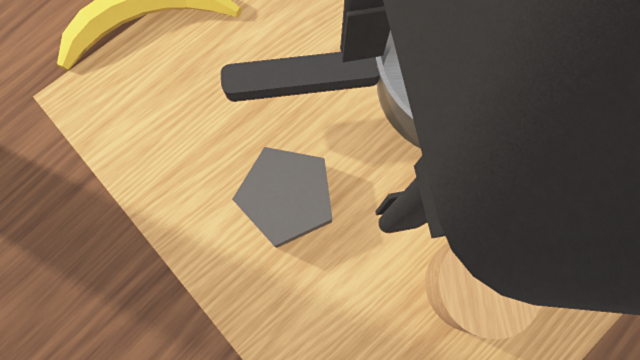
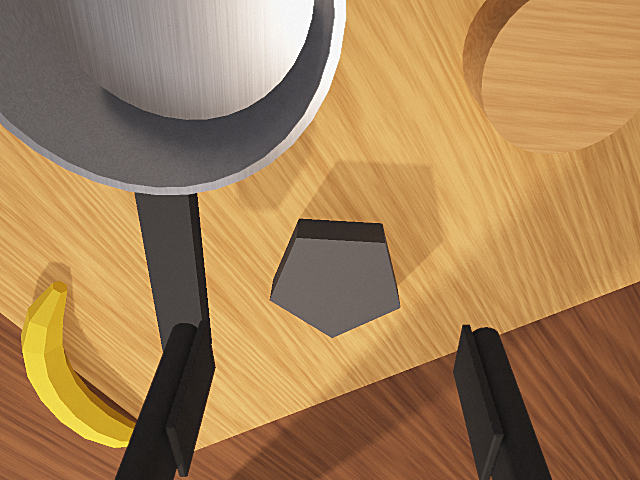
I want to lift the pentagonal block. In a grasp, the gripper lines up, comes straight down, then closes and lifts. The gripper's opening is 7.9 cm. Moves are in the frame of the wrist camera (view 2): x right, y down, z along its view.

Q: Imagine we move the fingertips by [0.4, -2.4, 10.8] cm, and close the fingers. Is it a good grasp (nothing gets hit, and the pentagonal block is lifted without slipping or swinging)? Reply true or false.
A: true

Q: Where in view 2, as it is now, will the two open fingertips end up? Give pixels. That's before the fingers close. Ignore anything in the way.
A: [262, 258] and [409, 260]

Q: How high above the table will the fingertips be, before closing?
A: 1.2 cm

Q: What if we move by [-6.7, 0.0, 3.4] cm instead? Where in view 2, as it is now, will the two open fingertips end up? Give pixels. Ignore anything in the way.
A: [60, 326] and [261, 329]

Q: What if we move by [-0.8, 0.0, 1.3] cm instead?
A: [196, 336] and [422, 339]

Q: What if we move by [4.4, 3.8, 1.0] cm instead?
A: [347, 448] and [580, 453]

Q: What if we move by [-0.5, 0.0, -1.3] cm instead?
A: [184, 353] and [451, 357]
